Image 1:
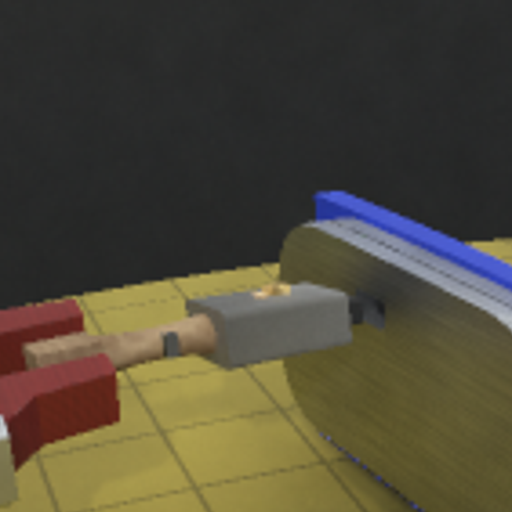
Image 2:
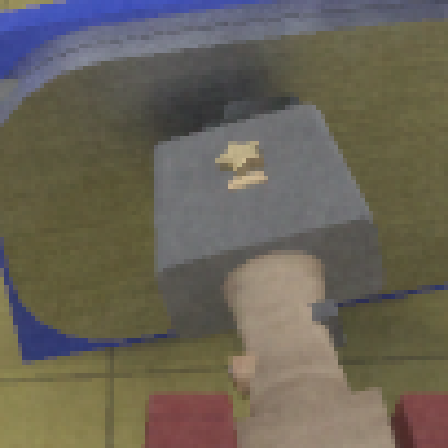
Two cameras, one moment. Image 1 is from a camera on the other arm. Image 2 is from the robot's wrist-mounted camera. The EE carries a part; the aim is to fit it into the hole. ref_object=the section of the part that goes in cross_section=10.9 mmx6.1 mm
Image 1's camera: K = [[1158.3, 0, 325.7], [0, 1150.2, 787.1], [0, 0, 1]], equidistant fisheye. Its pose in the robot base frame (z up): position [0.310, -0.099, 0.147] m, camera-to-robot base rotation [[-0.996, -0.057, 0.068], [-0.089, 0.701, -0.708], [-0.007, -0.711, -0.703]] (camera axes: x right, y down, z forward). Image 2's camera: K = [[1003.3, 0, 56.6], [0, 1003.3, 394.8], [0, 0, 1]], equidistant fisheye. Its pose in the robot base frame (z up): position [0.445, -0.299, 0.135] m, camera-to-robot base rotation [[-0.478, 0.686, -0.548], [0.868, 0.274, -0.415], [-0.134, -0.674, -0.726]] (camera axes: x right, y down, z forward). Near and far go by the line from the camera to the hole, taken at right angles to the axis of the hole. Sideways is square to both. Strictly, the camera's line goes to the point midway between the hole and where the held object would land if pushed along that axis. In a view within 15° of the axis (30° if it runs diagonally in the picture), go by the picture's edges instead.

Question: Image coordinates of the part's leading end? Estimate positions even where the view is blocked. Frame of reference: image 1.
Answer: (352, 308)

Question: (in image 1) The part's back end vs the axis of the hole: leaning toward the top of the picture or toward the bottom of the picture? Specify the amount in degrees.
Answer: up, 2°

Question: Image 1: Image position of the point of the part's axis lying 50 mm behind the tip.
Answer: (135, 348)

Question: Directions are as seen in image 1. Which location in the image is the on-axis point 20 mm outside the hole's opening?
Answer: (290, 326)

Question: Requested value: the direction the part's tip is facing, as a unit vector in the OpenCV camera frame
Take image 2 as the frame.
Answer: [0.00, -0.74, 0.68]

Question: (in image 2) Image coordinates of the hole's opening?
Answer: (262, 117)

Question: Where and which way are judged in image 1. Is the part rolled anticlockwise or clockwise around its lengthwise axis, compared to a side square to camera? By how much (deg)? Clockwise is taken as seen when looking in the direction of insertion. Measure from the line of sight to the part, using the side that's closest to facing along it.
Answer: Can't tell exactly from this view: somewhere between 32° clockwise and 2° anticlockwise. A closer look or another angle would help.

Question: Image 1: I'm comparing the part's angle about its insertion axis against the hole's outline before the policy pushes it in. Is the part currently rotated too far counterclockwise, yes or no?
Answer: Yes.

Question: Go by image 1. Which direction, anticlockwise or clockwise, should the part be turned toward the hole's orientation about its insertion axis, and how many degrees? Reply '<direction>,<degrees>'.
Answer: clockwise,12

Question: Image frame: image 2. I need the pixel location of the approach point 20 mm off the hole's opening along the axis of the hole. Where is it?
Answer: (302, 192)

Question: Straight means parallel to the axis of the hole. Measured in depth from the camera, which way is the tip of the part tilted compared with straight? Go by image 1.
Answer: Toward the camera

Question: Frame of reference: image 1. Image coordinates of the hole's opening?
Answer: (369, 309)

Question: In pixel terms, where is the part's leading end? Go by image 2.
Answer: (236, 132)

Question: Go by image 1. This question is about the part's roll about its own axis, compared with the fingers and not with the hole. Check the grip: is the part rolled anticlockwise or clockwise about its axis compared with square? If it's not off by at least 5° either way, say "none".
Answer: anticlockwise

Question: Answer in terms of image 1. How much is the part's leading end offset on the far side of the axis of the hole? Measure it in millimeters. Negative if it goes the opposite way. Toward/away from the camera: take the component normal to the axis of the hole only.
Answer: 4.5

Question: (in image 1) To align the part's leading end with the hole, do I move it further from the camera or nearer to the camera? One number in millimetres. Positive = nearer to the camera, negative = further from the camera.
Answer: 4.5

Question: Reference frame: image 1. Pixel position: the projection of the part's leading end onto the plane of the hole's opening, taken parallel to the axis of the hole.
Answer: (358, 306)

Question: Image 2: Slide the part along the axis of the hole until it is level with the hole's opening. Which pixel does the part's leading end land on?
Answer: (233, 126)

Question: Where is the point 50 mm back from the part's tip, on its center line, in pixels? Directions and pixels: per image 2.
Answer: (294, 373)

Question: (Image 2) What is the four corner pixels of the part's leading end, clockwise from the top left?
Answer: (198, 125), (265, 107), (273, 138), (207, 156)

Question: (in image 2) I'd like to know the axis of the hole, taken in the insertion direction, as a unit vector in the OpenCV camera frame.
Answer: [-0.12, -0.72, 0.69]
